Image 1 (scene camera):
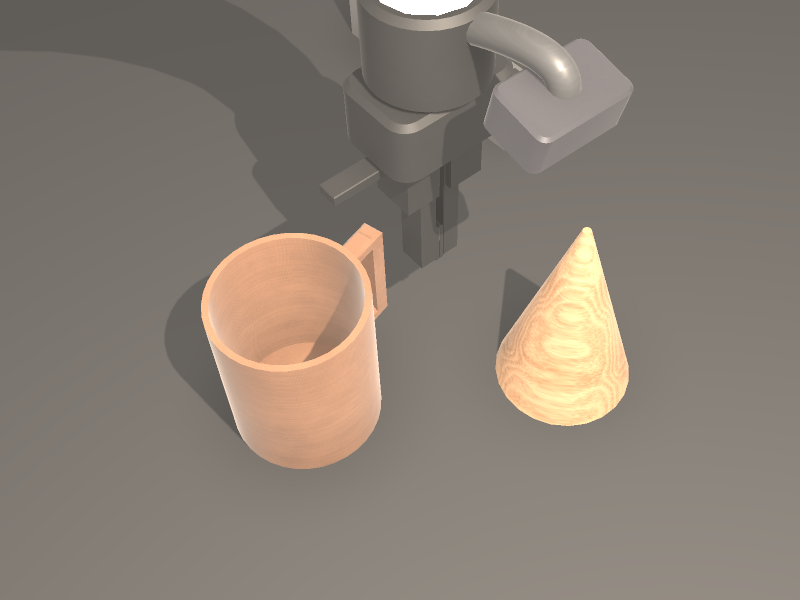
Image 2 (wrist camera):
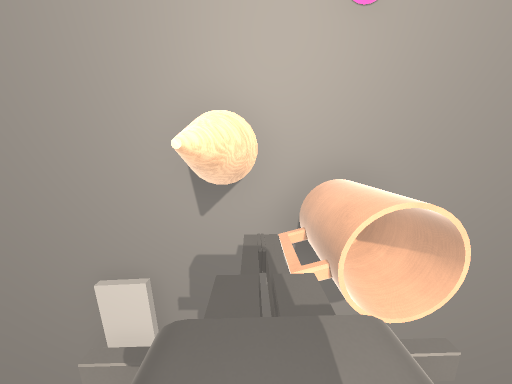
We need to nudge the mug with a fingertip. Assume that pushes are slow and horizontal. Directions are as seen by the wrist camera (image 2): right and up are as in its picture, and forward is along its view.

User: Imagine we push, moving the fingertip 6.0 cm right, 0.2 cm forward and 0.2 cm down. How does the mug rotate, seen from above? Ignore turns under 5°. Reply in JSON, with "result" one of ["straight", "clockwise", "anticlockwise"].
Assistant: {"result": "straight"}

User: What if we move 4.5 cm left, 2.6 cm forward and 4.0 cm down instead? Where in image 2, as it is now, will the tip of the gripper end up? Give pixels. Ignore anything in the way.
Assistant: [210, 279]

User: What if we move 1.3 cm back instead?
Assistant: [260, 248]

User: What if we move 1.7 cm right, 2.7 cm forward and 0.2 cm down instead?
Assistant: [278, 237]

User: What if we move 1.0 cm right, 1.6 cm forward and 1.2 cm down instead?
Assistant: [271, 251]

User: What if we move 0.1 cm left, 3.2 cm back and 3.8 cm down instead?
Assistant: [260, 318]

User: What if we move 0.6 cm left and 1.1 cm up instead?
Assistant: [253, 229]

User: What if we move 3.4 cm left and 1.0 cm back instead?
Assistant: [214, 246]
